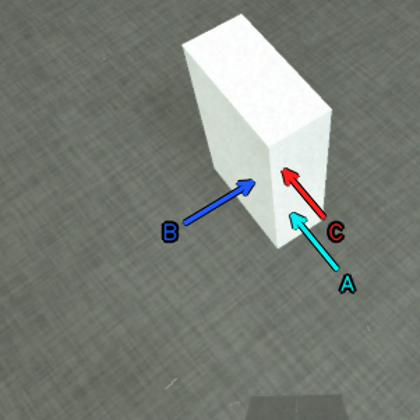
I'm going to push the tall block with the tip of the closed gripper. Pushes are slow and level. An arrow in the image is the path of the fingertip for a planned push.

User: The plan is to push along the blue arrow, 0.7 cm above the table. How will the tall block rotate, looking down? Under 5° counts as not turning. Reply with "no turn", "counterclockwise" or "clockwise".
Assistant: clockwise
